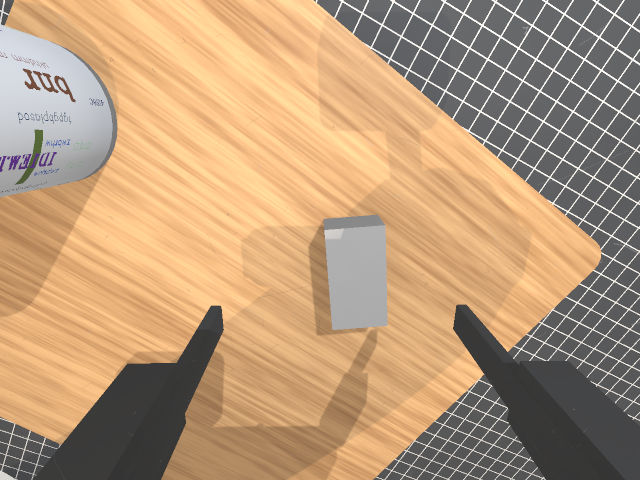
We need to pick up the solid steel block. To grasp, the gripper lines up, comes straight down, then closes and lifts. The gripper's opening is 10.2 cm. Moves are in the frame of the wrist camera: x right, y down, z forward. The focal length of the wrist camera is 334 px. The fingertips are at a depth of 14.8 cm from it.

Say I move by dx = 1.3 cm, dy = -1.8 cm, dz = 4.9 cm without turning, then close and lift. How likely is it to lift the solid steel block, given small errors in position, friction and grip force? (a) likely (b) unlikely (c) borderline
a

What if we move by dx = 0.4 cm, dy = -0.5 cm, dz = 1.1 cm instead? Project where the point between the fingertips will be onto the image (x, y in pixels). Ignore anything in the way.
[345, 299]

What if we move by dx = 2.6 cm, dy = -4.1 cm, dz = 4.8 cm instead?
[377, 227]
